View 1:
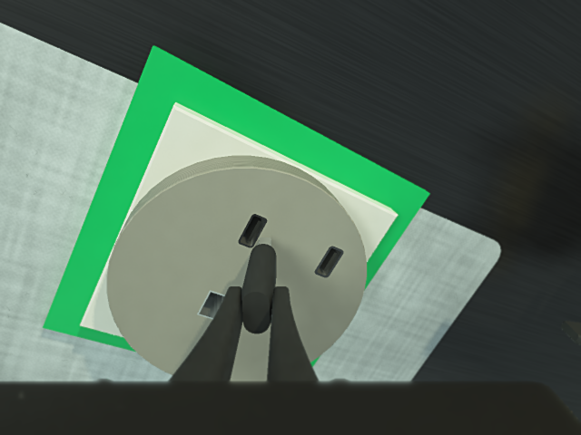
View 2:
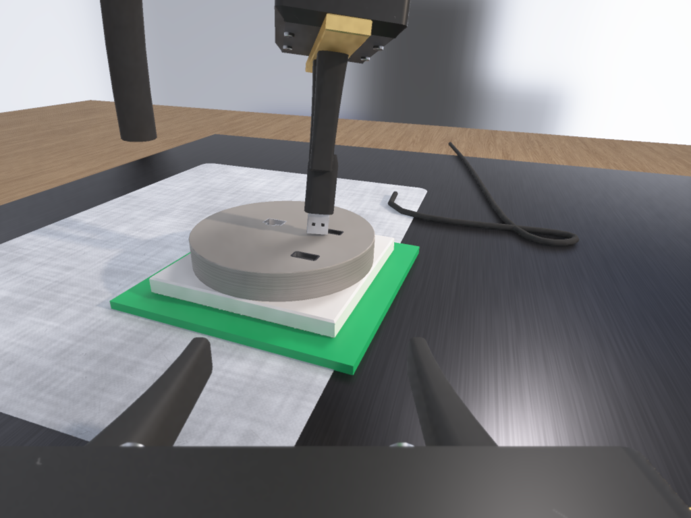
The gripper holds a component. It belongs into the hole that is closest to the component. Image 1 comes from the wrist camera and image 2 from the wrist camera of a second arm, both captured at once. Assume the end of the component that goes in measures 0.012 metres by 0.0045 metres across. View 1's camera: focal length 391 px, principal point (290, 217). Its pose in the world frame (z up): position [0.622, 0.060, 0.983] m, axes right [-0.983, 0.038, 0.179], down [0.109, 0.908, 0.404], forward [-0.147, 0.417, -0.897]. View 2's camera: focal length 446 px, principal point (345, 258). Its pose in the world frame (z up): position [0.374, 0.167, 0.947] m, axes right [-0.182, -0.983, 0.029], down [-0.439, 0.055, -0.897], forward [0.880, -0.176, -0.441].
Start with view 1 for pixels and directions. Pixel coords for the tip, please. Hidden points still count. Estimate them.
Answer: (265, 251)
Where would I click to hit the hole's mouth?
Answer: (252, 231)
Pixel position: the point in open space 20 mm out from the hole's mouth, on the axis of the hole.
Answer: (257, 256)
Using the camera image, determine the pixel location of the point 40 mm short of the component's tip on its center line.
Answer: (257, 303)
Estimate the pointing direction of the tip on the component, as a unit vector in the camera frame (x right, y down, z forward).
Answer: [0.00, -0.31, 0.95]
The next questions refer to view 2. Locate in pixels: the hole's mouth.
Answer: (331, 231)
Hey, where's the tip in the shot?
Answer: (316, 233)
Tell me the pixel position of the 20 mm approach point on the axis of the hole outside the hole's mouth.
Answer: (331, 199)
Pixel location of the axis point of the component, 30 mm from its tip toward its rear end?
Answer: (321, 181)
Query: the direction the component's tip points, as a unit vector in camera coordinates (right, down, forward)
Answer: [-0.11, 0.96, 0.26]
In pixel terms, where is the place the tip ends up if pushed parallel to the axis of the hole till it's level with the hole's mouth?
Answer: (316, 235)
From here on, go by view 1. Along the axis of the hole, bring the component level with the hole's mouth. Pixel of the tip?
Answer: (265, 250)
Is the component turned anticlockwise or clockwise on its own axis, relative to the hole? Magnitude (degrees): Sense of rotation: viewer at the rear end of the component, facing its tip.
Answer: Anticlockwise, 28.2 degrees
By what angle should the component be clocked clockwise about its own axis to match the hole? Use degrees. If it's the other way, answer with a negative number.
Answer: +28.2
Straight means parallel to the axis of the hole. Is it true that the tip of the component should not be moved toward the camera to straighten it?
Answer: No
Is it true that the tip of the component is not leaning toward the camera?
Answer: Yes
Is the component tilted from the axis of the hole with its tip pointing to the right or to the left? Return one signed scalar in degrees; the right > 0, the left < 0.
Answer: +9.1
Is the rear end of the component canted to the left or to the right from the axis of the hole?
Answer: Left
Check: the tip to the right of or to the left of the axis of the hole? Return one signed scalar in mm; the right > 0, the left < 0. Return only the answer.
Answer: +3.2
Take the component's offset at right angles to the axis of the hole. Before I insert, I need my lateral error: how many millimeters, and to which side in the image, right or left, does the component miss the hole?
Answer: 3.2 mm, right
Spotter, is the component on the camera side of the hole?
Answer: No
